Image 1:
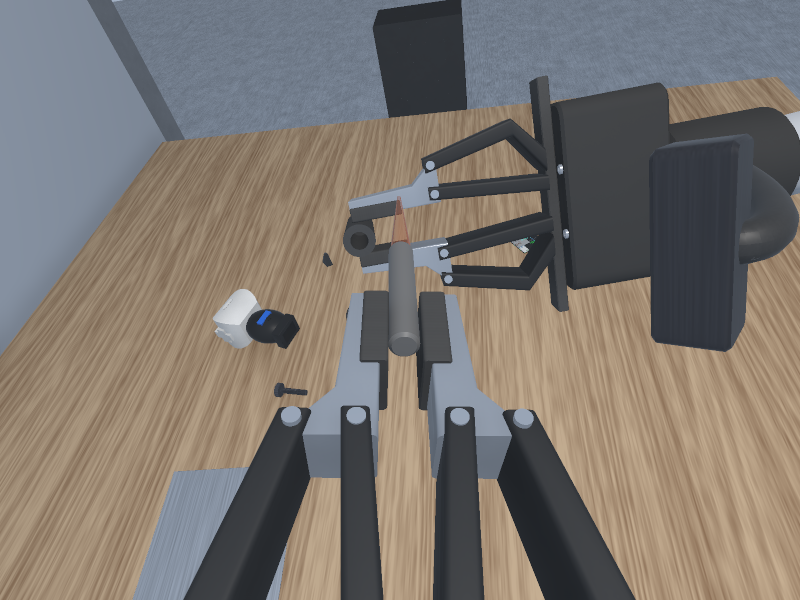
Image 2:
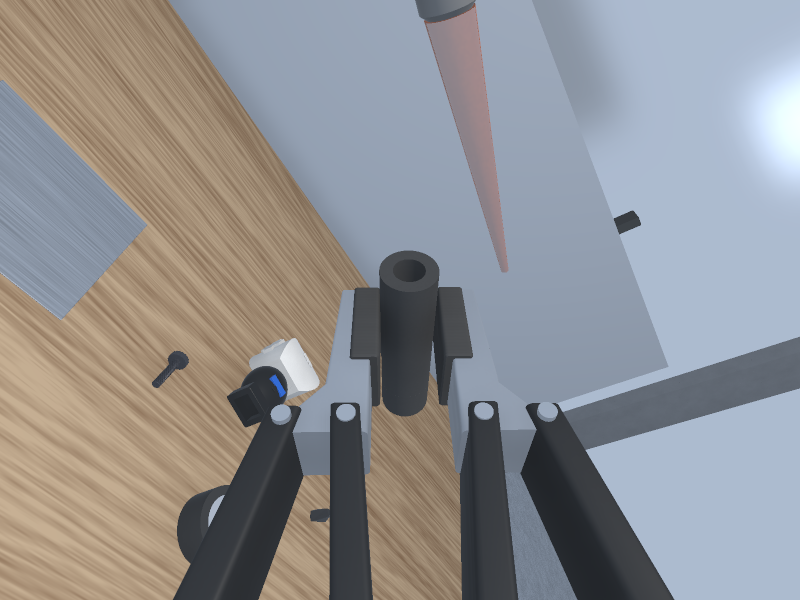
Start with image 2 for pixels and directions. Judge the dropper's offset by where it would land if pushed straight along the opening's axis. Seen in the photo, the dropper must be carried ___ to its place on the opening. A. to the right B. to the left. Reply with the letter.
B
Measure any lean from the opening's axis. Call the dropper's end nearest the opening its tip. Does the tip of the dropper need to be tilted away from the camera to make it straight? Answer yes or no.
yes
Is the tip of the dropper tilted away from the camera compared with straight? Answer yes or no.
no
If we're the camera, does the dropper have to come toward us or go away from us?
away from us
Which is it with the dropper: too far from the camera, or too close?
Too close to the camera, 19.6 mm.
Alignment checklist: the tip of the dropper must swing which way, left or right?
left
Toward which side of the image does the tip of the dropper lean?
Right
